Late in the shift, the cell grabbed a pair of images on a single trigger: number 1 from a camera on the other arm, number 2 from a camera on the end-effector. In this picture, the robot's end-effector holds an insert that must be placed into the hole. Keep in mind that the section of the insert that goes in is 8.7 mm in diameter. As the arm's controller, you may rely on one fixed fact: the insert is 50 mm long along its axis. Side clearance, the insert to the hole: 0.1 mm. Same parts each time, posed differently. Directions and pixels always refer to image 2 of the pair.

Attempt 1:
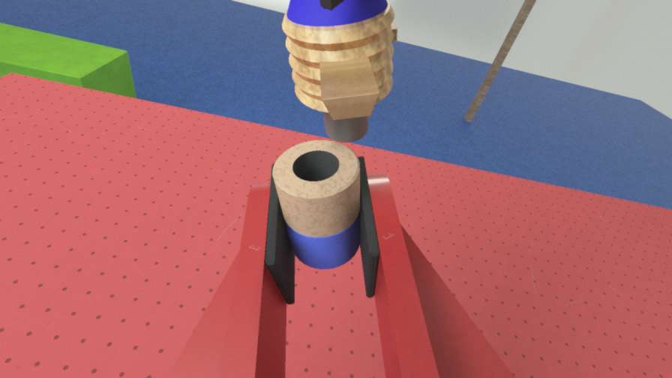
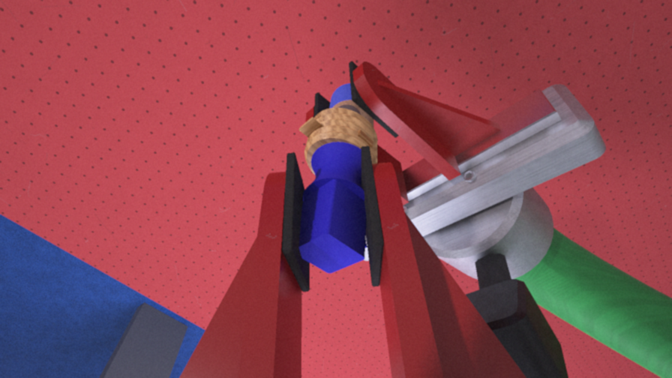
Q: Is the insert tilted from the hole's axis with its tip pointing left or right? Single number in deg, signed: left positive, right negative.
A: -2
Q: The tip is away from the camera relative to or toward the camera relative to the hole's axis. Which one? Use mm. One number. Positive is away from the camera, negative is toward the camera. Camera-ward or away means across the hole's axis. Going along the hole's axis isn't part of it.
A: -10.3
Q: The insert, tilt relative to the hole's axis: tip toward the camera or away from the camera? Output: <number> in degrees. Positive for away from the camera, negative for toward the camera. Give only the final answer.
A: -2
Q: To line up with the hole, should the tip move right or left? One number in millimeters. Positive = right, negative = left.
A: 1.3

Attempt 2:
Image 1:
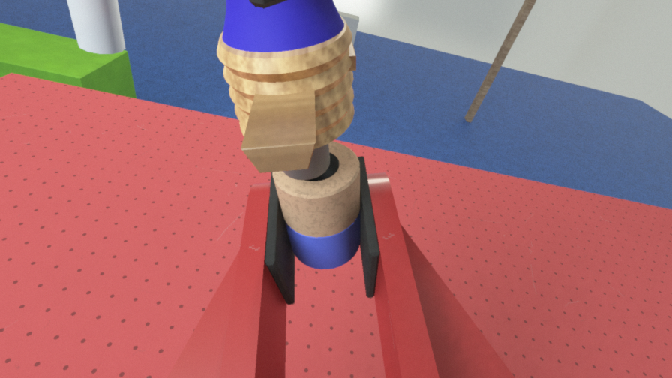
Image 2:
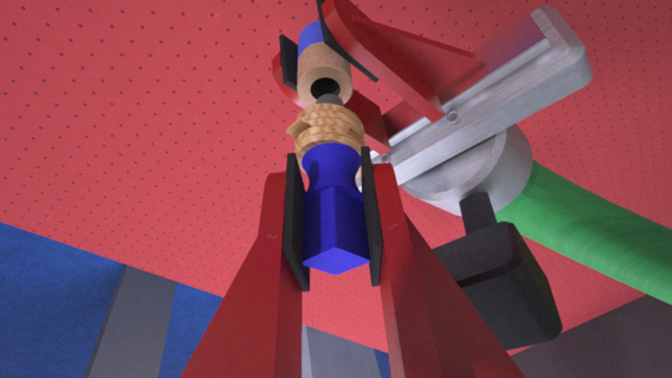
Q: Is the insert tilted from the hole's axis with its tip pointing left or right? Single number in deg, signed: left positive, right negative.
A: -1
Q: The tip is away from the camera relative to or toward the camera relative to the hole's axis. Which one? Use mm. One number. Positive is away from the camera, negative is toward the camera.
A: 3.2
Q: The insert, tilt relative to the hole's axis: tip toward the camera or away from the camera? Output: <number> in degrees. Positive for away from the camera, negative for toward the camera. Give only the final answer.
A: 1
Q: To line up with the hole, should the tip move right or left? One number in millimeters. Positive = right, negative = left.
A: -1.0

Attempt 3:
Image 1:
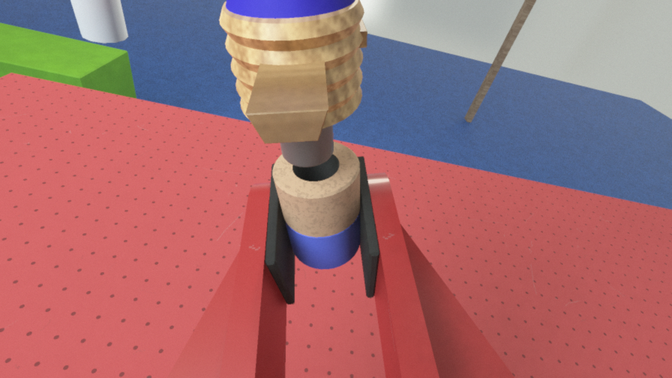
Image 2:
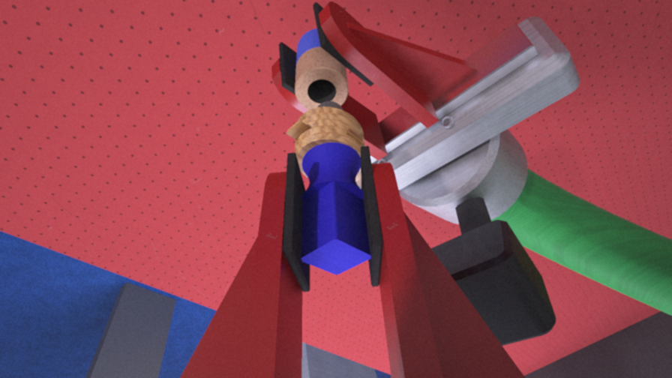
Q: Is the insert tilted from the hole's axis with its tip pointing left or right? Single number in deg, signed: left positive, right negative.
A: 0
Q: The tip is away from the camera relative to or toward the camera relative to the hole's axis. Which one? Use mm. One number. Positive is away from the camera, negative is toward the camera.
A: 3.1
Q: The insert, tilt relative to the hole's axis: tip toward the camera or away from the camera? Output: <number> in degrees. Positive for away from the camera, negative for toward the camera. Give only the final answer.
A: 3
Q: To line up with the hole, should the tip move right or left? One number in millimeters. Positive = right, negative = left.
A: -2.0

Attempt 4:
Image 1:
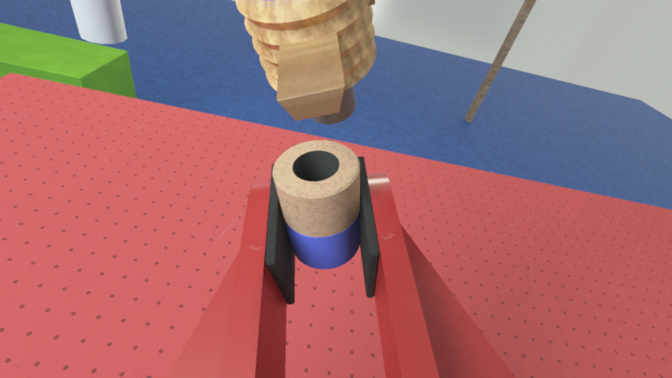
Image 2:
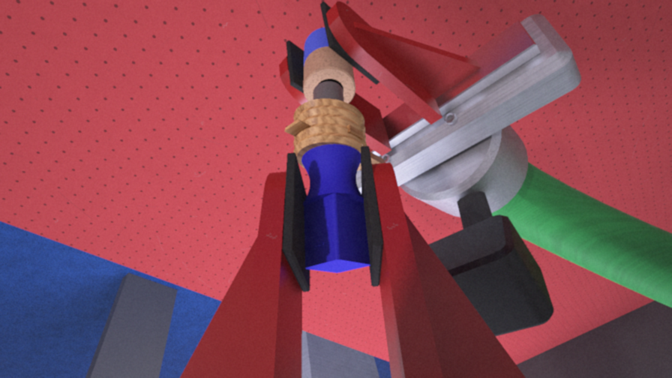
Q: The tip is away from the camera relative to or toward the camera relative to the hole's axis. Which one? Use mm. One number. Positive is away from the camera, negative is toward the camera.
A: -6.5
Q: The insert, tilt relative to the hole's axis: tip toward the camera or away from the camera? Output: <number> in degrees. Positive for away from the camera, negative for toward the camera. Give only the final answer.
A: -11
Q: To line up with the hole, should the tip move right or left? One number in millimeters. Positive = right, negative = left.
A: 0.5

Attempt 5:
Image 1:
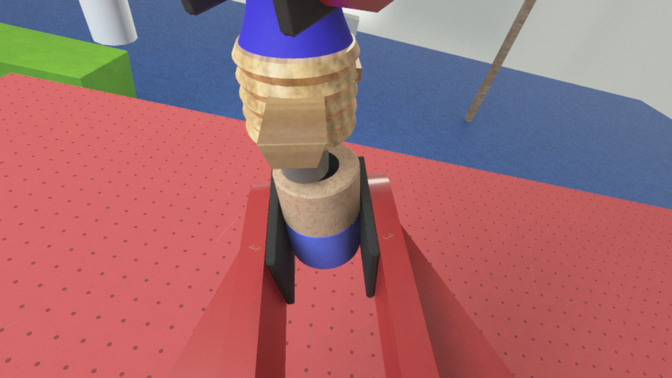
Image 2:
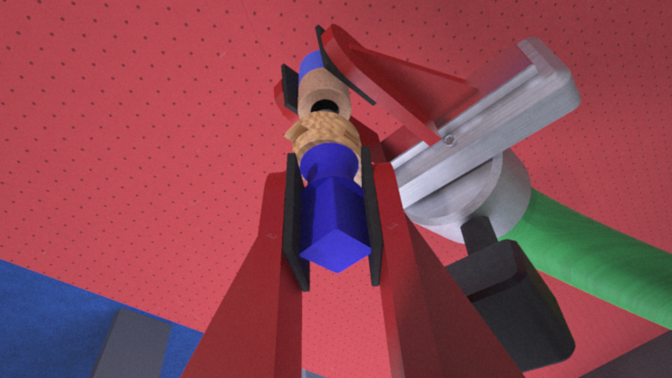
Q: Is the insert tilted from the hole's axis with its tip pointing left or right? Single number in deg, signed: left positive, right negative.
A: 1
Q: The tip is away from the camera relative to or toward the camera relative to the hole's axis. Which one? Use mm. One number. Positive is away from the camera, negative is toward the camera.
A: 2.8
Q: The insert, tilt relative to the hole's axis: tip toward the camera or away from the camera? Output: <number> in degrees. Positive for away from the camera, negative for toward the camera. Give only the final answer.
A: 5
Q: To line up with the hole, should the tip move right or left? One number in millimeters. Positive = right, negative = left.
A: 0.0

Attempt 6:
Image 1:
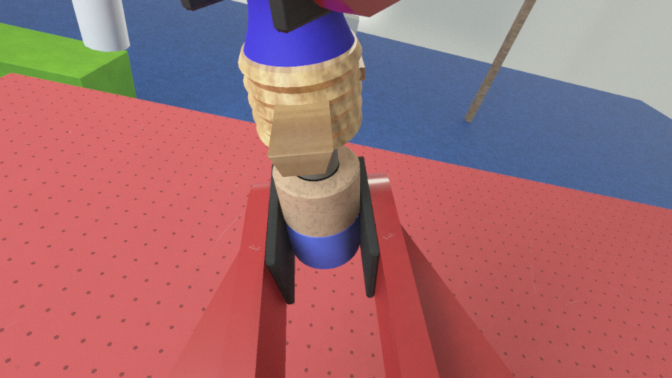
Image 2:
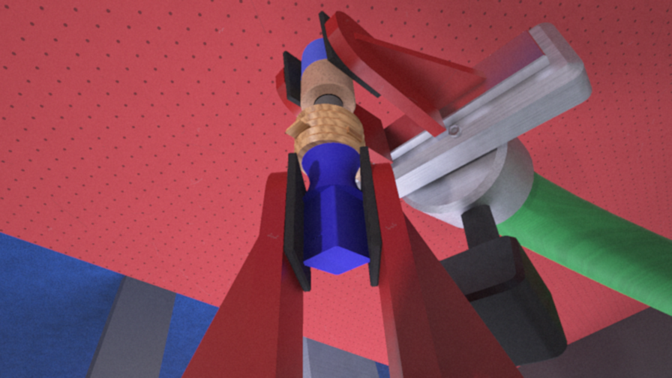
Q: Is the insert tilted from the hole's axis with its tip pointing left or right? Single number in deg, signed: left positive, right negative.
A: 0
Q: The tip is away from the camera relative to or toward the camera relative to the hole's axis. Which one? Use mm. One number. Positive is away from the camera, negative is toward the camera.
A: 0.0
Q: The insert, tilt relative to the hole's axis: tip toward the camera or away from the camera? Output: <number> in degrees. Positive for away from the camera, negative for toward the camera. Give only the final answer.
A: 0
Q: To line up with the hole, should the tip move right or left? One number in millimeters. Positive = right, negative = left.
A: 0.0
